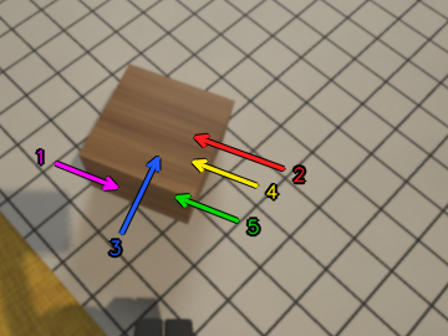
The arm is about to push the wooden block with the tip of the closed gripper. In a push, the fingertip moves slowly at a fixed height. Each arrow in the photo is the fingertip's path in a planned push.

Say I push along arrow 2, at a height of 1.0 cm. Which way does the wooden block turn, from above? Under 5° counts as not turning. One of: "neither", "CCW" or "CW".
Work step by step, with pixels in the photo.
The push goes from [282, 168] to [196, 137].
In the photo, it goes mostly left.
The center of mass is at [159, 146]. Projected to the push's height, it's at [159, 154].
The push's line passes above the center of mass.
Pushing left, above the center of mass, turns it counterclockwise.
Answer: CCW
